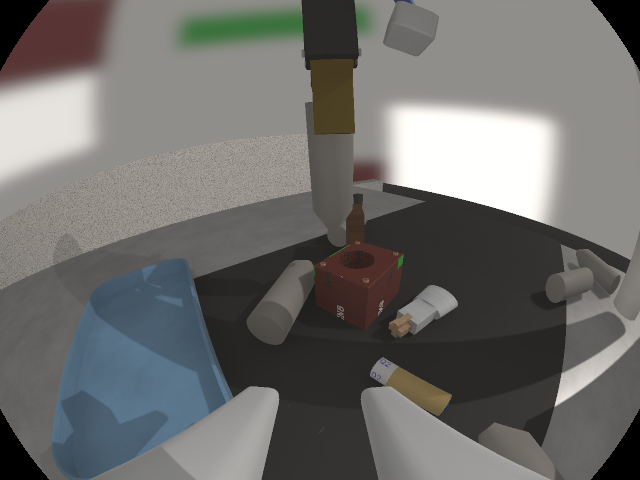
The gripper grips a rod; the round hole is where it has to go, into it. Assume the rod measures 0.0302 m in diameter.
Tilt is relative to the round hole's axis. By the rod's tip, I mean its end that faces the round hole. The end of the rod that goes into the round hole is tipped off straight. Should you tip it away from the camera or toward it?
toward
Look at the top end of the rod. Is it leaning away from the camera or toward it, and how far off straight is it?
Toward the camera, 13 degrees
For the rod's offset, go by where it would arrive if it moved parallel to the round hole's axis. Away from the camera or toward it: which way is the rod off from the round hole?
away
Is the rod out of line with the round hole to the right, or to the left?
left
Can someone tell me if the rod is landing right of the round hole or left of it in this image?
It's landing left of it.
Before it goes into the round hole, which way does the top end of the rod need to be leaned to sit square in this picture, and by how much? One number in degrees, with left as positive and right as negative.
2°
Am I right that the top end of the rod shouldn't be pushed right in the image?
Yes
